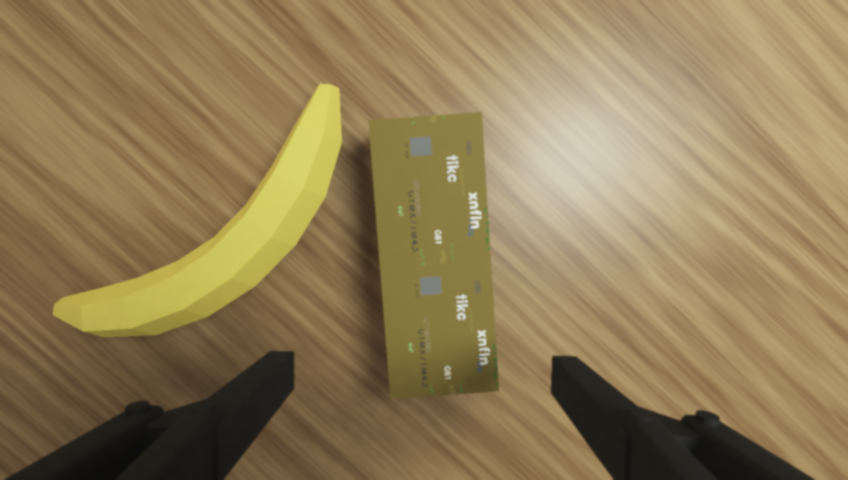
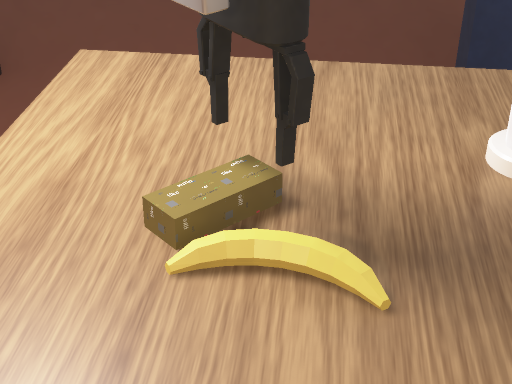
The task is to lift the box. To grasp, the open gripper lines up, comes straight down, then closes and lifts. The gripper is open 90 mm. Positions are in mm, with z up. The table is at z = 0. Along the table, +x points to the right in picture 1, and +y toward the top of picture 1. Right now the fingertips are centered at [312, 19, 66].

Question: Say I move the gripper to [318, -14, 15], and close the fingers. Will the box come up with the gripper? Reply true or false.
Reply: false

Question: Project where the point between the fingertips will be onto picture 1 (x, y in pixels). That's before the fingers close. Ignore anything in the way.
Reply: [437, 397]
